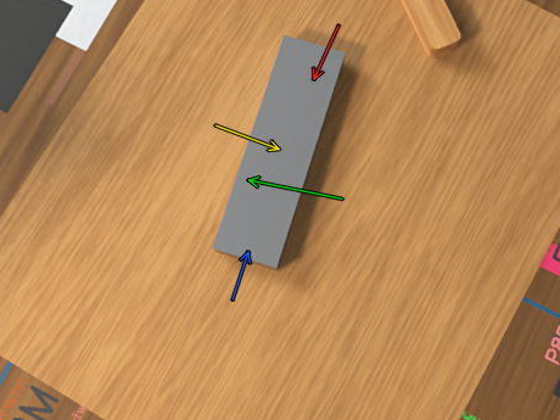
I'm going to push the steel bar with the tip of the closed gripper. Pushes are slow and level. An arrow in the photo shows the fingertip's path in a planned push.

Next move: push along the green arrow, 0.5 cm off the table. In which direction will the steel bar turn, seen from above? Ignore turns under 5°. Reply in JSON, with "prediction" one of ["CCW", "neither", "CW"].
{"prediction": "CW"}
